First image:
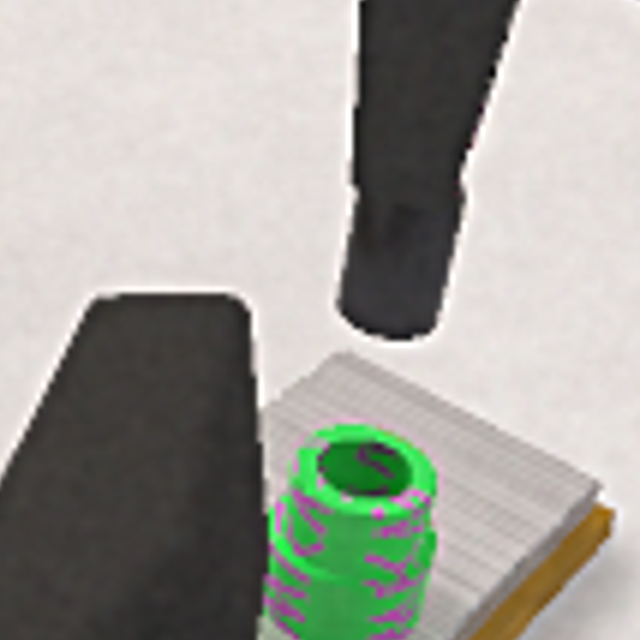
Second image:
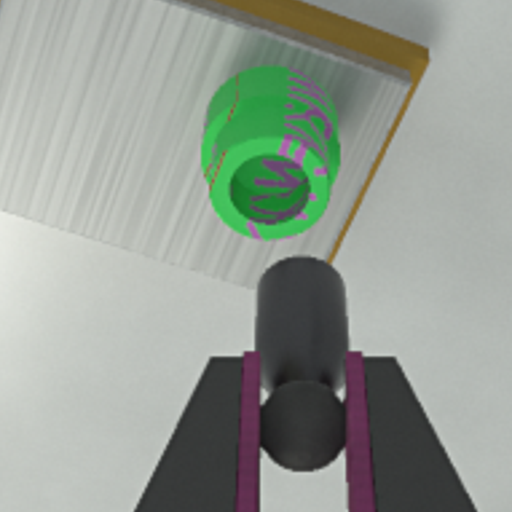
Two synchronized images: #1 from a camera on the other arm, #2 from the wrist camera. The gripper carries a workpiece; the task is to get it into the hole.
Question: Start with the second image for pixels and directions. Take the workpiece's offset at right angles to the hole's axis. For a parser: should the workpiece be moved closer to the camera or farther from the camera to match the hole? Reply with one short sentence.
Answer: It should be moved closer to the camera.

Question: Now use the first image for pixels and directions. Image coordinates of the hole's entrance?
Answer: [365, 469]

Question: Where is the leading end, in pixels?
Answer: [387, 312]

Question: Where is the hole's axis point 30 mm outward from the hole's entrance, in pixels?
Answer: [402, 292]

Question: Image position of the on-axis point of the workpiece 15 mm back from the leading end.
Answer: [407, 212]

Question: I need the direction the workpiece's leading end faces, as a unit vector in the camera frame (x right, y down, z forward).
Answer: [-0.18, 0.77, 0.61]

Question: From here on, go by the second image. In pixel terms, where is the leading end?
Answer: [301, 291]

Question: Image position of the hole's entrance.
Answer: [269, 189]

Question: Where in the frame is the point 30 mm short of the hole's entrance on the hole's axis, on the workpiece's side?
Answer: [267, 287]

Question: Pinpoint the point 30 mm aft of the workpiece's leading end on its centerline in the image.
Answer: [303, 418]

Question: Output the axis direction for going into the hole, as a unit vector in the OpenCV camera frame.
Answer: [0.00, -0.62, 0.78]

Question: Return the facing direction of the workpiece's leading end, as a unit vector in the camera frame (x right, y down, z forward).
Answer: [0.00, -0.62, 0.78]

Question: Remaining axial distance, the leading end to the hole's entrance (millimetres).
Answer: 29.6 mm

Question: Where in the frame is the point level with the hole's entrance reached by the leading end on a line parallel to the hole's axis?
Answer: [299, 195]

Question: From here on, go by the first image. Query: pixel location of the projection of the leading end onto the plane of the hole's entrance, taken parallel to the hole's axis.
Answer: [350, 488]
